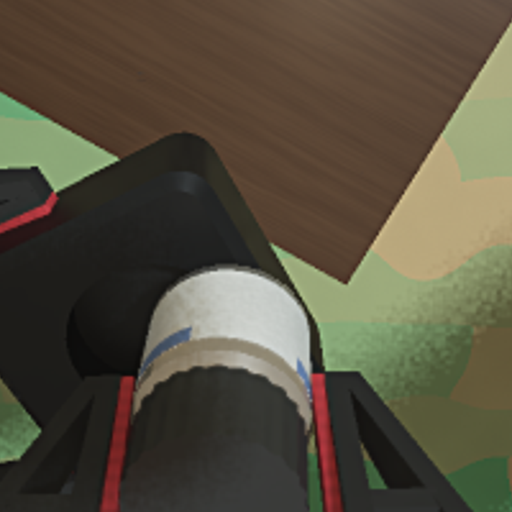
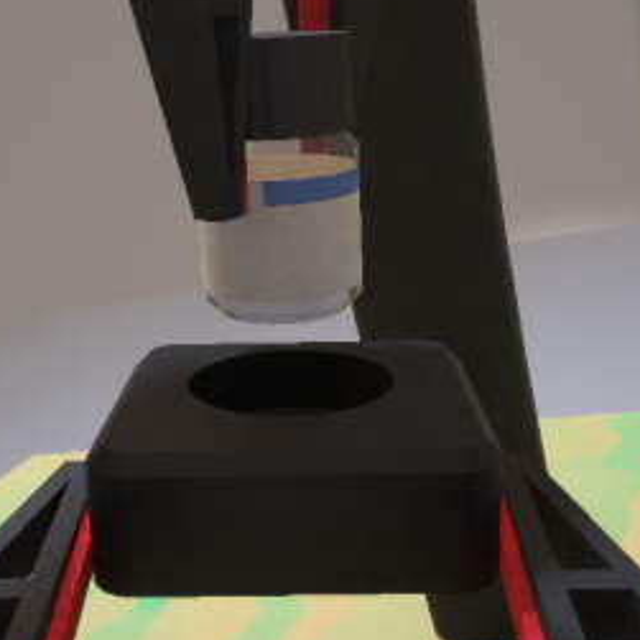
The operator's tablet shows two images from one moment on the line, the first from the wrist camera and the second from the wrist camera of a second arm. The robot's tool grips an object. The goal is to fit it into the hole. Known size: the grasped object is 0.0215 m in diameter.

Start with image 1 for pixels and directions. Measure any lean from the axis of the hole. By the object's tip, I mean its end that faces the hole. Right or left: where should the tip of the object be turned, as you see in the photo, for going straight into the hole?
left
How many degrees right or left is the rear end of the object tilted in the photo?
3° left.
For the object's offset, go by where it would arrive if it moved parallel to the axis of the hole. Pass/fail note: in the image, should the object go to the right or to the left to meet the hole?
To the left
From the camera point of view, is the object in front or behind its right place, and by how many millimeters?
In front, 7.8 mm
